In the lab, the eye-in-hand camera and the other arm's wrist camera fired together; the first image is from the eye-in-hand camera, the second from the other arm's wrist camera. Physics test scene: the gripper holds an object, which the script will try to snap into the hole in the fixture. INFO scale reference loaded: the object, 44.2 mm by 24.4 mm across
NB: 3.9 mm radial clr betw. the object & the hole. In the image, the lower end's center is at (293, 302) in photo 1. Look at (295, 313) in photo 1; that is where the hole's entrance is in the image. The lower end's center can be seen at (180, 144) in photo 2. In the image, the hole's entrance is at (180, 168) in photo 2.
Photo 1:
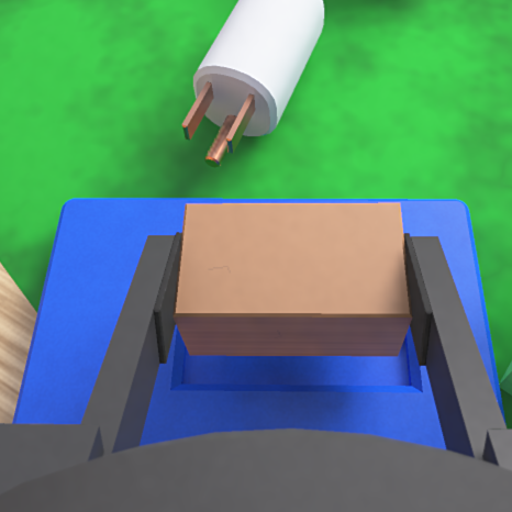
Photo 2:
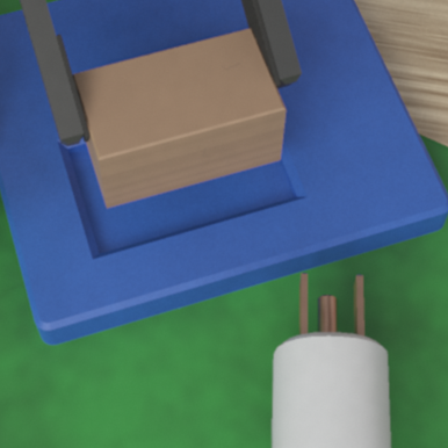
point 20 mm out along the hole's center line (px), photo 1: (296, 278)
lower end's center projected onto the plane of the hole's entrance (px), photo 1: (293, 318)
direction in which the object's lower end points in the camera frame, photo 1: [0.03, 0.57, 0.82]
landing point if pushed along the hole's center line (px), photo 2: (181, 163)
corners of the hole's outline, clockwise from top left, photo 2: (66, 144), (256, 92), (297, 192), (98, 250)
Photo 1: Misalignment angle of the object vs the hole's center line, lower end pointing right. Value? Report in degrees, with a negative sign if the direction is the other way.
0.8
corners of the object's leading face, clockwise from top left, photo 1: (201, 255), (386, 255), (394, 354), (192, 353)
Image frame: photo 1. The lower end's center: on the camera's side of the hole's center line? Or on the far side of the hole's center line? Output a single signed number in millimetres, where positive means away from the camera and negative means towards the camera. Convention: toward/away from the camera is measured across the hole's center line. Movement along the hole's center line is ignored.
-1.2
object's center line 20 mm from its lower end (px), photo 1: (292, 263)
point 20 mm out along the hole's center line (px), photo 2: (177, 126)
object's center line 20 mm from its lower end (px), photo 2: (178, 99)
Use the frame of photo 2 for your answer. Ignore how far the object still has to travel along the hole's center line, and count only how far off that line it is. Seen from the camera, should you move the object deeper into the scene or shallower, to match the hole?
Shallower
